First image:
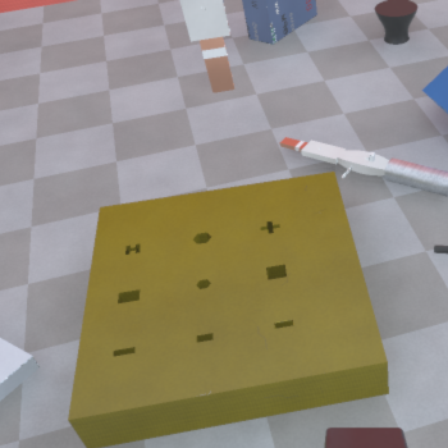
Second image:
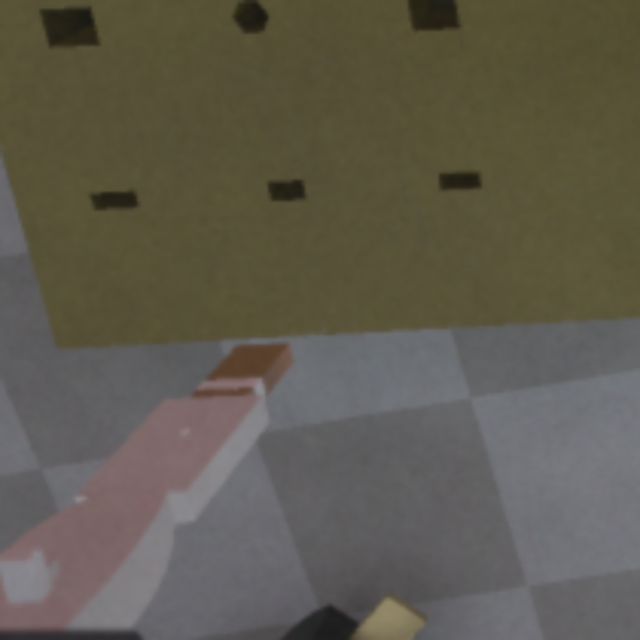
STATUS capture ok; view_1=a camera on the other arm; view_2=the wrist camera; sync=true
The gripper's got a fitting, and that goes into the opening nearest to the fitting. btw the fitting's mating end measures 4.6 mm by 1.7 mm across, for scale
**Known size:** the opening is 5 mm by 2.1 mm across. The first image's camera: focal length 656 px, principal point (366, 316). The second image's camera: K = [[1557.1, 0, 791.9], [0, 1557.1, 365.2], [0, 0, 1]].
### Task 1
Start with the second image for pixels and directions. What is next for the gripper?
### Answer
Shift the fitting 3 mm right and 7 mm down in the image. Then push it straight in.
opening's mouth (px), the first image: (283, 324)
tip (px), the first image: (223, 89)
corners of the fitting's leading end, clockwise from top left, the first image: (212, 89), (234, 86), (234, 89), (212, 93)
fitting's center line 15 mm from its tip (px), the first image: (205, 16)
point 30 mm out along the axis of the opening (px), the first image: (266, 240)
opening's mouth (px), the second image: (459, 181)
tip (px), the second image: (265, 352)
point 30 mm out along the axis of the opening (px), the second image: (405, 271)
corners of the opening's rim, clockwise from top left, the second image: (438, 174), (478, 171), (481, 188), (441, 190)
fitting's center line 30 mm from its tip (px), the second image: (113, 533)
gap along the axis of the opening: 66 mm
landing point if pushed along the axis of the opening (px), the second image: (430, 126)
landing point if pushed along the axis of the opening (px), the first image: (272, 307)
